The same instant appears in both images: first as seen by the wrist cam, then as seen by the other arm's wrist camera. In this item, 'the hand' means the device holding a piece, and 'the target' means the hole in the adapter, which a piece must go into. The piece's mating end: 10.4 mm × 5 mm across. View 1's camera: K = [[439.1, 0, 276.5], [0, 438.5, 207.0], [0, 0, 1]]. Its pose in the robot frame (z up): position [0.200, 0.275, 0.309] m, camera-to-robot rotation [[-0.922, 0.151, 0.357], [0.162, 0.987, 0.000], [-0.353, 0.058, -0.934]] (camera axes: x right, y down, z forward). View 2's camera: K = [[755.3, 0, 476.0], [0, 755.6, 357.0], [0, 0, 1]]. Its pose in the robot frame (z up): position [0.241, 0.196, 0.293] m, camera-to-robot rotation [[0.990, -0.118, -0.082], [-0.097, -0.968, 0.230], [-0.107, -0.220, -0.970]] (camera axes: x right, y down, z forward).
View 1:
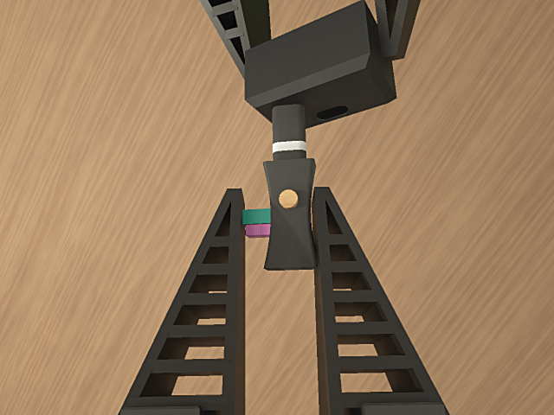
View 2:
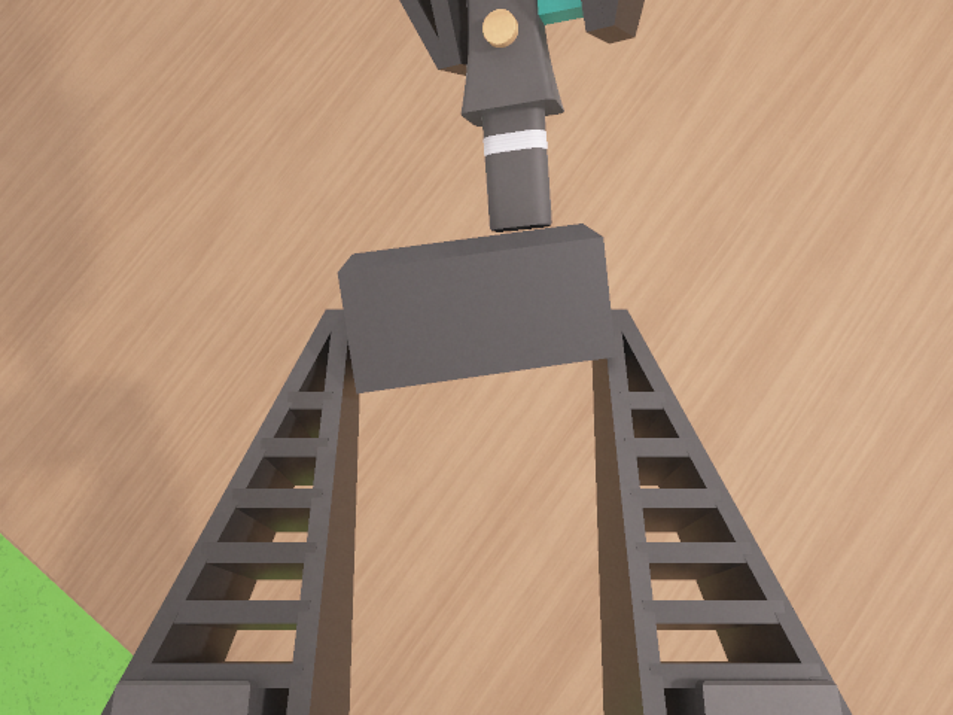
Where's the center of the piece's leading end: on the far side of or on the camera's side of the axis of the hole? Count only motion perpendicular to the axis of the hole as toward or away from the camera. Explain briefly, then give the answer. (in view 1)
View 1: leading end at (288, 108), hole at (332, 113)
View 2: leading end at (520, 228), hole at (456, 240)
Let g be the gap along the axis, d the offset away from view 1's camera, and s the offset to the right in view 1
s ≈ -13.9 mm
In view 1 it looks -3.0 mm out along the axis: 0.84 g + 0.54 d + 0.03 s = -3.0
In view 2 it looks 0.5 mm out along the axis: 1.0 g = 0.5
Solving: g = 0.5 mm, d = -5.6 mm
So: Camera's side
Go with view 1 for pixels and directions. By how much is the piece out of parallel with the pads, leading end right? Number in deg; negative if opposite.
0
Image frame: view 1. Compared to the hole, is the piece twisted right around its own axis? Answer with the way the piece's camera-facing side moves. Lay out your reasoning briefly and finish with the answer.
Across its leading end, its midline runs from (273, 109) to (303, 106)
Matched to the hole, that would run from (275, 111) to (302, 104)
So it's rolled about 21° right
So: Yes
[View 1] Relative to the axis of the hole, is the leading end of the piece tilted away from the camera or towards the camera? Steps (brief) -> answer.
Leading end at (288, 108)
50 mm back along its center line: (292, 266)
If it were straight, that would be at (293, 262)
The difference has a component of 5.6 px away from the camera
At about 0.84 px/mm, that's 5.6 / 0.84 = 6.7 mm
Its rear end leans asin(6.7 / 50) = 8° that way, so its leading end points towards the camera
So: Towards
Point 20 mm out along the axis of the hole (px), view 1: (336, 168)
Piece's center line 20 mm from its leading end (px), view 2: (512, 105)
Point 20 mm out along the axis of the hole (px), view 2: (441, 124)
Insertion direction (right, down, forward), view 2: [0.13, 0.98, 0.15]
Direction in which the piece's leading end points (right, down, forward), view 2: [0.07, 1.00, 0.04]
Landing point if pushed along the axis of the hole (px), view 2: (521, 231)
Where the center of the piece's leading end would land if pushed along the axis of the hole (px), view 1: (288, 106)
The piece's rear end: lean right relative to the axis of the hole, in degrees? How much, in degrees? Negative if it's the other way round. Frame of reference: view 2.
3
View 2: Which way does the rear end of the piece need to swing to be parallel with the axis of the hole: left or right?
Left
